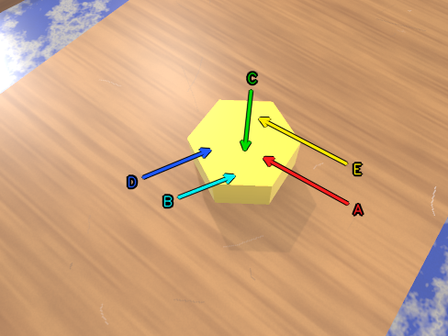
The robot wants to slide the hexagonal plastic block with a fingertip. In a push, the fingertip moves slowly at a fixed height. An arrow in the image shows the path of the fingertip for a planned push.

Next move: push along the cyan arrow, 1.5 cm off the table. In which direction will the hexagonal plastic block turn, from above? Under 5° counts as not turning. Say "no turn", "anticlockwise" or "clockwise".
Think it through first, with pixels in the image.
The push goes from [179, 197] to [233, 176].
In the image, it goes mostly right.
The center of mass is at [243, 152].
The push's line passes below the center of mass.
Pushing right, below the center of mass, turns it counterclockwise.
Answer: anticlockwise
